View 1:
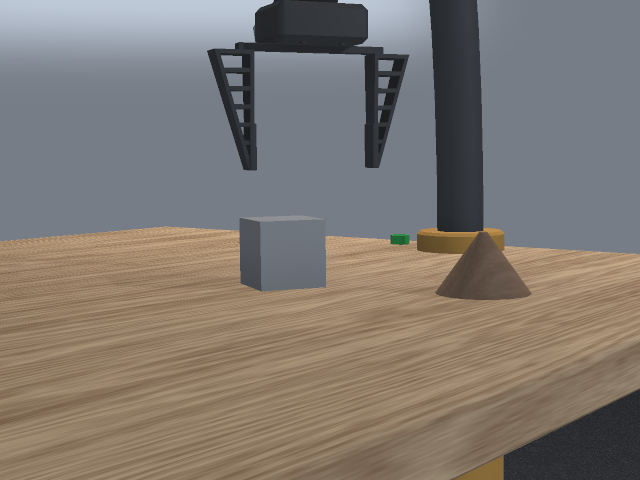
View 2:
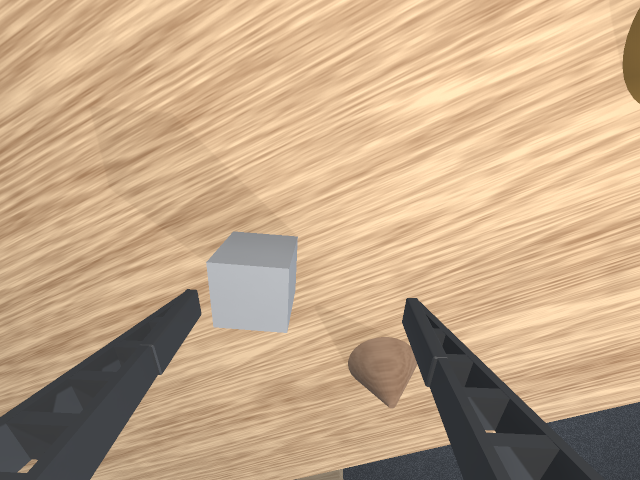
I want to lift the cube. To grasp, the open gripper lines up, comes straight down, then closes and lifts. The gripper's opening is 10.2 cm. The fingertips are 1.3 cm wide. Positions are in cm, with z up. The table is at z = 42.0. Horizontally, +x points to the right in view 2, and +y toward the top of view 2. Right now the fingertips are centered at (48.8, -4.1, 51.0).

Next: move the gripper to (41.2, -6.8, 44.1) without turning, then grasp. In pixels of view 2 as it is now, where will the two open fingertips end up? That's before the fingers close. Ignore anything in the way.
(148, 274) and (277, 279)

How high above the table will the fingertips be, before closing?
2.1 cm

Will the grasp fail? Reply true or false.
true

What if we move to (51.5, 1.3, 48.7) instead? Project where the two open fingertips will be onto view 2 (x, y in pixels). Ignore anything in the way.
(252, 185) and (459, 192)

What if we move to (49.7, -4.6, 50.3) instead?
(223, 303) and (416, 311)
